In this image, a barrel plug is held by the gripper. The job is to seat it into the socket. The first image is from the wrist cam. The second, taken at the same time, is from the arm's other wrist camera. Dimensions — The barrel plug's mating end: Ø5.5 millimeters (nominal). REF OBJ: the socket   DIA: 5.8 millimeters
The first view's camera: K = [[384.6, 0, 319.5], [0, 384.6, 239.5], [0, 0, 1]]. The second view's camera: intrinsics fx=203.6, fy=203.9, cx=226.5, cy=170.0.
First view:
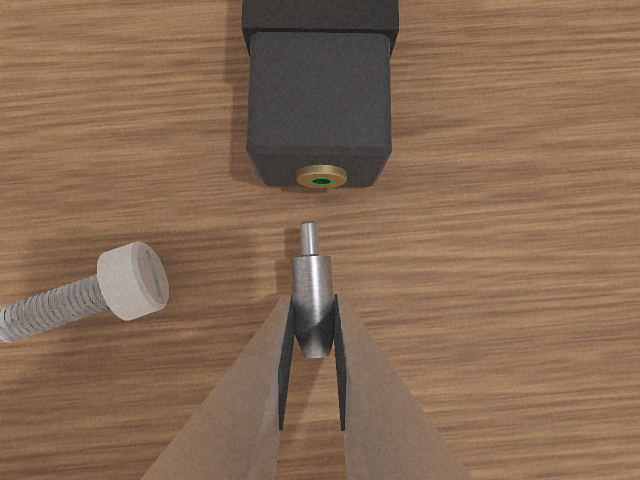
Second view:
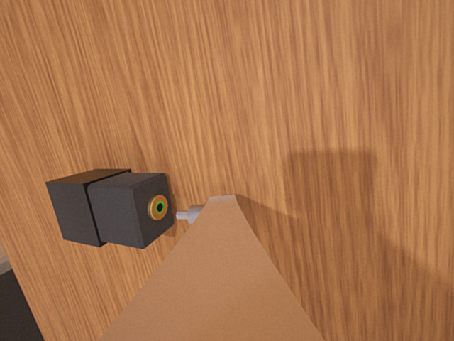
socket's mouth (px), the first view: [321, 181]
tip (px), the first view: [308, 222]
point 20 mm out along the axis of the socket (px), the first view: [320, 244]
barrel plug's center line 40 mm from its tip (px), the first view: [316, 355]
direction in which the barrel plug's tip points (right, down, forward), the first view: [-0.06, -0.99, 0.11]
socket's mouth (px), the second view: [159, 207]
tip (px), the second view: [177, 214]
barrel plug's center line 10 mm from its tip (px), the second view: [191, 214]
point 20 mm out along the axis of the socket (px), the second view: [186, 209]
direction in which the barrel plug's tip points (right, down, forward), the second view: [-0.93, 0.08, 0.37]
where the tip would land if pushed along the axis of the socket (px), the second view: [160, 213]
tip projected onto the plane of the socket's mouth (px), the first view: [308, 181]

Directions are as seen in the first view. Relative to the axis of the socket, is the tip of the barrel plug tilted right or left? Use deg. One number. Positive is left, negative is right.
+4

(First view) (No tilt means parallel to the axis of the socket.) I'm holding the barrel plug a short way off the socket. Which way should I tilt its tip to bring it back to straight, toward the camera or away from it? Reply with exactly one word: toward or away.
away
